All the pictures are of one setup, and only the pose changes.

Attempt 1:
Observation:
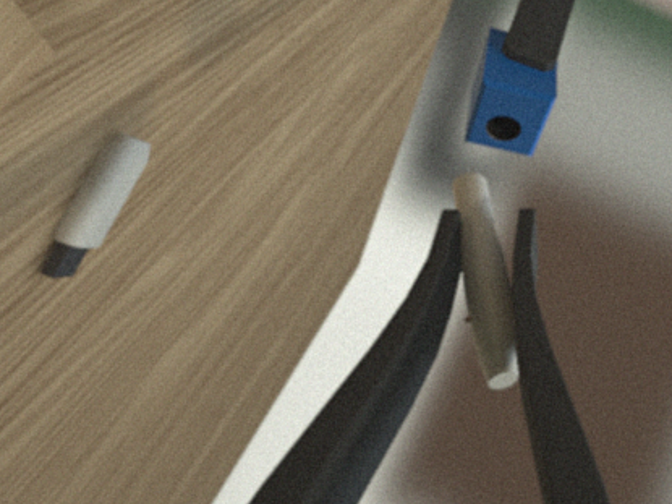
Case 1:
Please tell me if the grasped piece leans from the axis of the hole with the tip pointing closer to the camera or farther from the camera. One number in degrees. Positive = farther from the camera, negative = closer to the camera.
-1.1
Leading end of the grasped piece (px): x=469, y=183
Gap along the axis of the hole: 19 mm

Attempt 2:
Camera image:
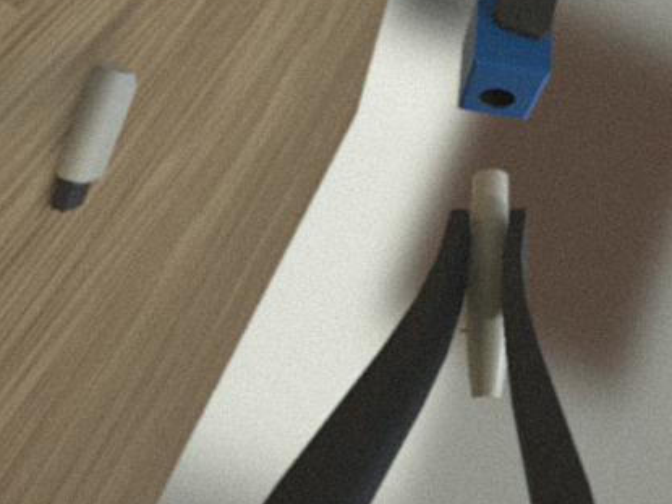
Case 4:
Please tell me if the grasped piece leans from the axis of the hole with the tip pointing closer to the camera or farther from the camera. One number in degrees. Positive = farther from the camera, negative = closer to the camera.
-2.6
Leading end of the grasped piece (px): x=490, y=175
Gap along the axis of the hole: 23 mm
